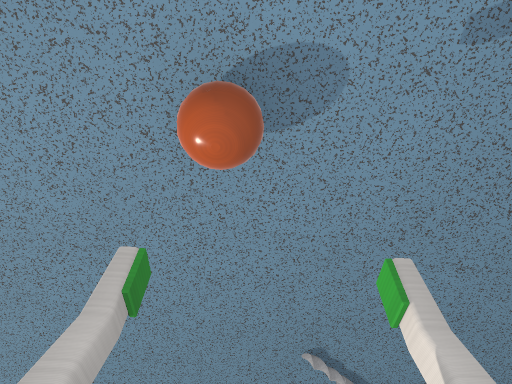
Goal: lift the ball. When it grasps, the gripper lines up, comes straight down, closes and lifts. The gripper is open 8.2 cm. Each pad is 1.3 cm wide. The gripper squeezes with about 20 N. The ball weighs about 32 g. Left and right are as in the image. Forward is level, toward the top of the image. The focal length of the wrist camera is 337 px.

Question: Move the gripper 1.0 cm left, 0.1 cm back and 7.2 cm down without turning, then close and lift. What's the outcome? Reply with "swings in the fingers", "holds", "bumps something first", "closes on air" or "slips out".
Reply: slips out

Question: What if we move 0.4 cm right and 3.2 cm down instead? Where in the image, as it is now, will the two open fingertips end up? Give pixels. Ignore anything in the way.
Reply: [178, 205] and [368, 213]

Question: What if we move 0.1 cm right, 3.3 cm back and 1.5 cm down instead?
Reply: [173, 286] and [356, 294]

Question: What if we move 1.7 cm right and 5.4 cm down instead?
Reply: [216, 177] and [385, 184]
